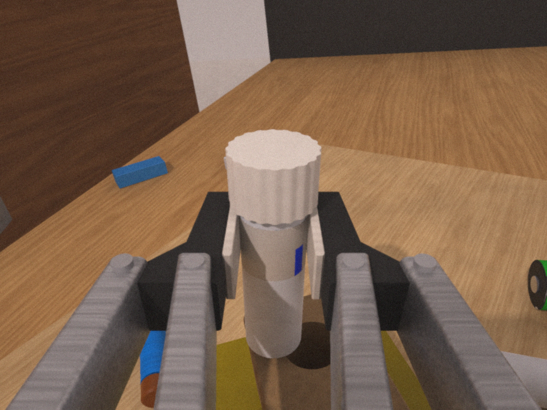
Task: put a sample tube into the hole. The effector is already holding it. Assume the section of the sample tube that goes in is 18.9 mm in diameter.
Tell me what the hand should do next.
Swing the sample tube's tail end 5.9 degrees left and 2.8 degrees away from the camera, pivoting on its leading end. Shift the sample tube 12.8 mm right and 3.3 mm towards the camera. Then guide it straight in.

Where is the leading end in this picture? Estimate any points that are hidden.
(273, 336)

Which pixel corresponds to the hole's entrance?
(312, 344)

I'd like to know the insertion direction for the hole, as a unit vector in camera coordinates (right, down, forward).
[0.11, 0.86, 0.50]

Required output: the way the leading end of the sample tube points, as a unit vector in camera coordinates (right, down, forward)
[0.00, 0.84, 0.54]

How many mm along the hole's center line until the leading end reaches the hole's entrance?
2.1 mm

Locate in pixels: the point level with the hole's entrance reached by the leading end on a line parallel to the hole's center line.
(274, 340)

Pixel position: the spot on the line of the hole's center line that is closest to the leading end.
(311, 339)
